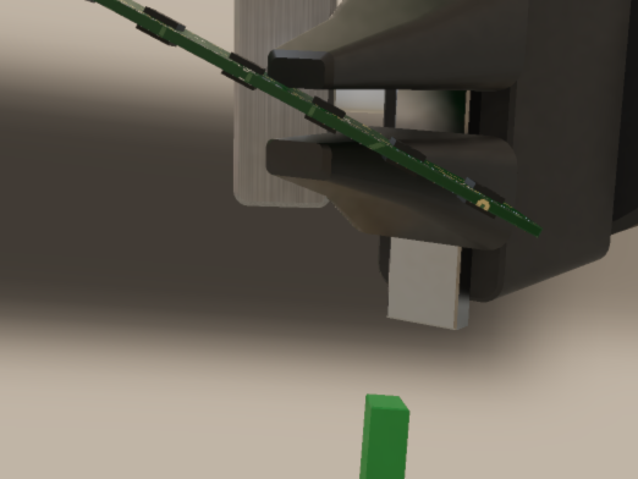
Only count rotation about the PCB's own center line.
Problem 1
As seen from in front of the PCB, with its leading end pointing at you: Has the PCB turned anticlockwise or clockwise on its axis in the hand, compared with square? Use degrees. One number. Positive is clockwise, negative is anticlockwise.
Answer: 26
